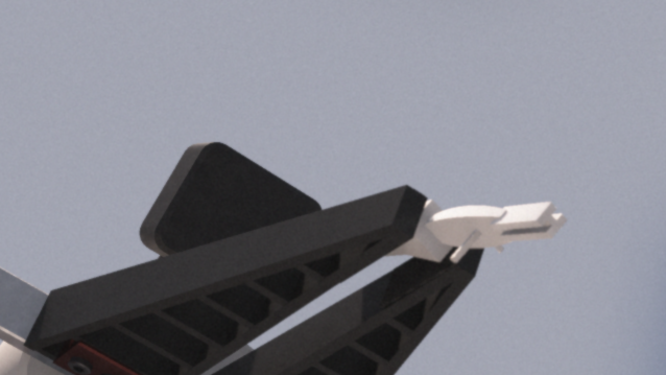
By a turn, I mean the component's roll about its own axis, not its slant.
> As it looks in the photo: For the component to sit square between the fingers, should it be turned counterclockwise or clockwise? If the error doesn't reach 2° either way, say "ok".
Counterclockwise

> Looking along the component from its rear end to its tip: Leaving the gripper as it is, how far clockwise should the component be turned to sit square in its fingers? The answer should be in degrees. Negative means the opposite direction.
14

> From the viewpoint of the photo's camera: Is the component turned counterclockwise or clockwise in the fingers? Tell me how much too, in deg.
Clockwise, 14°
